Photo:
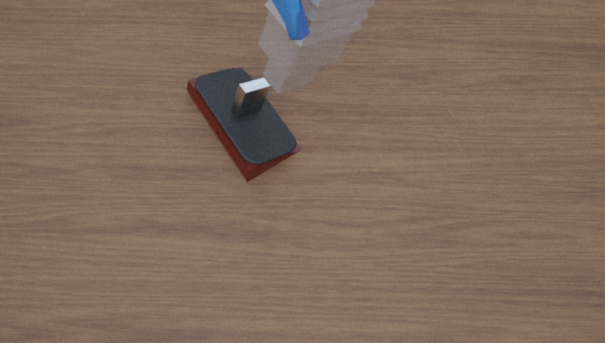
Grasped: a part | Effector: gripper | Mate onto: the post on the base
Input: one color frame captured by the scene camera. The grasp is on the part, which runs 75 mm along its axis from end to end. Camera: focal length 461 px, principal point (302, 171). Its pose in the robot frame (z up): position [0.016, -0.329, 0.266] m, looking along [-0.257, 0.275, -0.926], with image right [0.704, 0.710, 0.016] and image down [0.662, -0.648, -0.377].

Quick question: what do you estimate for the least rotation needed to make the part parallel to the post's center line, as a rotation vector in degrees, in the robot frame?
[0, 0, 0]

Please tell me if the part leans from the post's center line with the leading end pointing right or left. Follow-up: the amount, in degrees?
0°

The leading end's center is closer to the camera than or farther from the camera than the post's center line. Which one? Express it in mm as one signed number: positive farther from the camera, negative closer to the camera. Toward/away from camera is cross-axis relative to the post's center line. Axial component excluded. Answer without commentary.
-5.1

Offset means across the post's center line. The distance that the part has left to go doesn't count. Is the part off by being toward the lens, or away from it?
Toward the lens, 5.1 mm.

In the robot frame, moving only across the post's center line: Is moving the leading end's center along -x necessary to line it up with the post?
yes

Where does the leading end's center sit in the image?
(288, 78)

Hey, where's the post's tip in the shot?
(255, 83)

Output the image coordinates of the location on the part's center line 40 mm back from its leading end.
(312, 21)

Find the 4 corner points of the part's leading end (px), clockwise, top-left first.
(262, 74), (297, 63), (313, 82), (278, 94)

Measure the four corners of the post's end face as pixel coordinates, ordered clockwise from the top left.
(242, 83), (263, 77), (268, 83), (246, 89)

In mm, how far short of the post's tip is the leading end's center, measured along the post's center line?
17.6 mm

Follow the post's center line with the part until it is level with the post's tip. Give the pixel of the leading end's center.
(279, 99)
